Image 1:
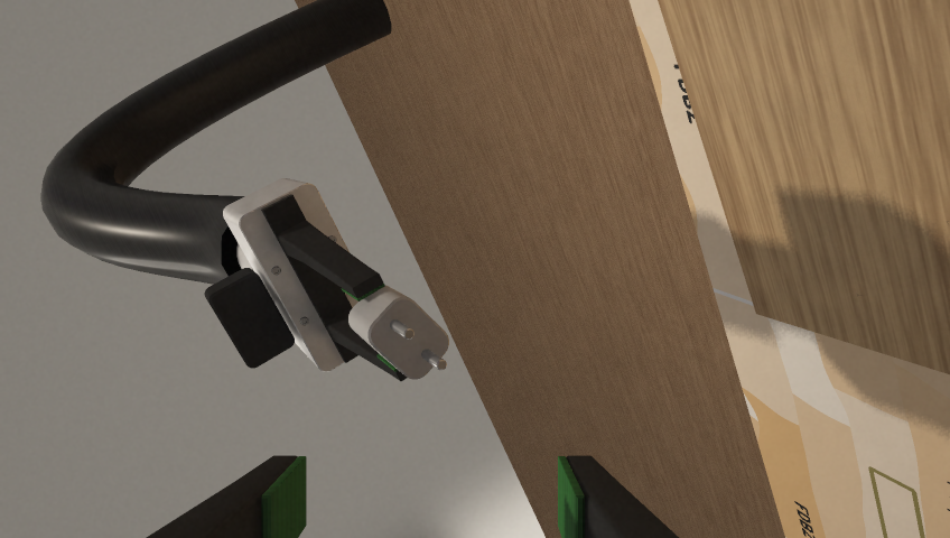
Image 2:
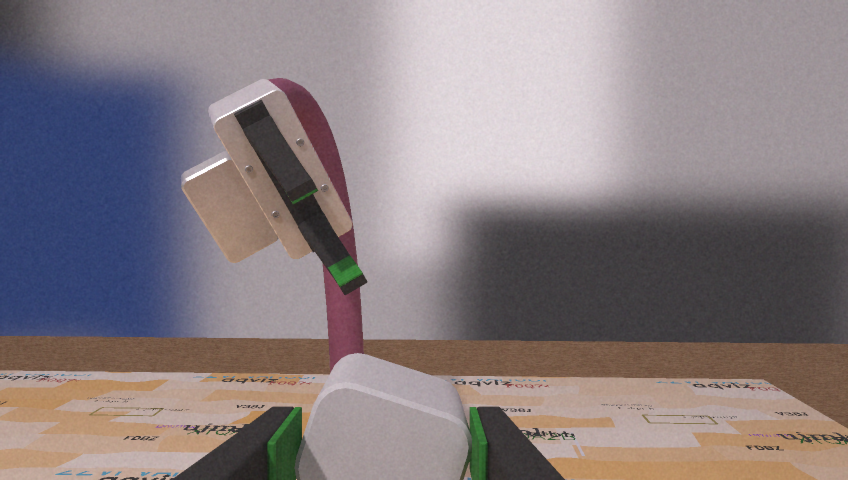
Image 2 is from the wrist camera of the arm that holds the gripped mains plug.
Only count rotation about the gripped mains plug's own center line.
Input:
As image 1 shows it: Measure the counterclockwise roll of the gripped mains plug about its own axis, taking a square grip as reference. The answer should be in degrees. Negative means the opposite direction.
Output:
+18
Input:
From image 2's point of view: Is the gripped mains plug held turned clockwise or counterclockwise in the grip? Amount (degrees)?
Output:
clockwise, 18°
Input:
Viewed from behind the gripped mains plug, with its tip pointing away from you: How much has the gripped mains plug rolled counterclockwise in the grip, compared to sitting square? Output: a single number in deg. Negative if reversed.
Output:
-18
